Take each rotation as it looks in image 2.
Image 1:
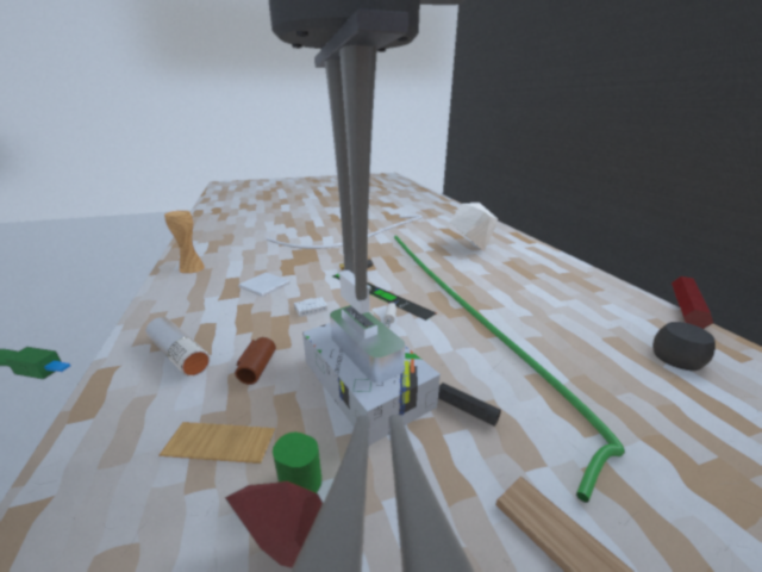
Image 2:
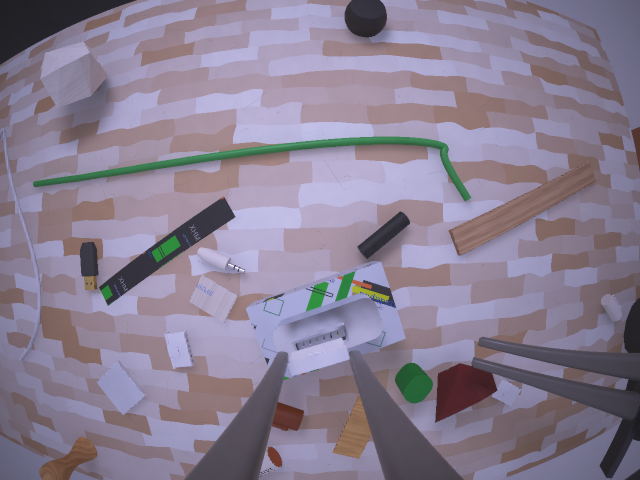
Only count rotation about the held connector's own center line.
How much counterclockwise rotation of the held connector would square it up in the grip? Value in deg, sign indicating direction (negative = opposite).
-17
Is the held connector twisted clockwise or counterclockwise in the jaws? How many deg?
counterclockwise, 17°
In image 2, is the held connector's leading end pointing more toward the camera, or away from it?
away
